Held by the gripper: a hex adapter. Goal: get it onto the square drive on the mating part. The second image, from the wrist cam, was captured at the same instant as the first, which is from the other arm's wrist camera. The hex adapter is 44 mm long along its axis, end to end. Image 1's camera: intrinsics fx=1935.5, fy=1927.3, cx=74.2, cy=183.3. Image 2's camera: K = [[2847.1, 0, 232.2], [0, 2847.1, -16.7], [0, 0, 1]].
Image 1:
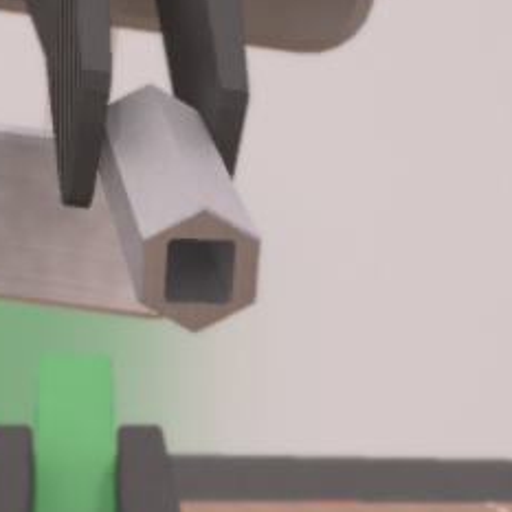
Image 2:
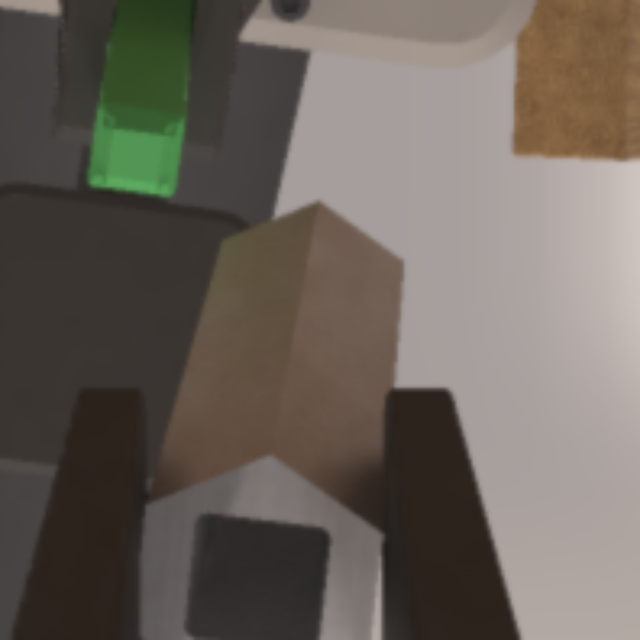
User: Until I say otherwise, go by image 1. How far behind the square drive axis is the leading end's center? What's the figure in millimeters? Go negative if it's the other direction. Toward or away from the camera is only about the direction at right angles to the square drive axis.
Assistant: 1

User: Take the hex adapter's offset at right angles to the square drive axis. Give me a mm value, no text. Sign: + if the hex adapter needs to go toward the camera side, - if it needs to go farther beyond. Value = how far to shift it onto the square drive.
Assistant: 1

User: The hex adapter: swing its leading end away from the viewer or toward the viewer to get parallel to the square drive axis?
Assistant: away

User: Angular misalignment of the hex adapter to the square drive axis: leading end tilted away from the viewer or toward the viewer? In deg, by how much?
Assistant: 3 deg toward

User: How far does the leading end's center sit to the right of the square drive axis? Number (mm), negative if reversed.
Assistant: 12

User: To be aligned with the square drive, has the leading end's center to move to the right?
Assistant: no

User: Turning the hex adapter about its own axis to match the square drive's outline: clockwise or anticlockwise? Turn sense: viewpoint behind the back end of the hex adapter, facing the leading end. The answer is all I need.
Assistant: clockwise

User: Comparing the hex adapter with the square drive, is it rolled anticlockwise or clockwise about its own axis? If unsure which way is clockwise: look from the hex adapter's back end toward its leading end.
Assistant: anticlockwise
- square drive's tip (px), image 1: (74, 380)
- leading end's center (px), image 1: (199, 271)
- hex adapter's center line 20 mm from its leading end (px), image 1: (173, 203)
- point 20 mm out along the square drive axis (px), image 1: (74, 281)
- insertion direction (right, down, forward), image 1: [0.00, 0.38, -0.92]
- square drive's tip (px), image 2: (135, 156)
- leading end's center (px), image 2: (308, 299)
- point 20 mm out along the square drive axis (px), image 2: (122, 260)
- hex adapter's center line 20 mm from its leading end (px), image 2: (288, 409)
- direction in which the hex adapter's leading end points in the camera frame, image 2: [0.08, -0.21, 0.97]
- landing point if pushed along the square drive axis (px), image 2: (303, 176)
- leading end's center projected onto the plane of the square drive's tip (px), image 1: (215, 382)

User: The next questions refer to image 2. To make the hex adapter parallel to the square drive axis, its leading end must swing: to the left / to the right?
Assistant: left

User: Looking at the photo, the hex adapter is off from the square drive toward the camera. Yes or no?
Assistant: No

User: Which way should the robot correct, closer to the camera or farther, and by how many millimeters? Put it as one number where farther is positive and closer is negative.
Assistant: -1 mm
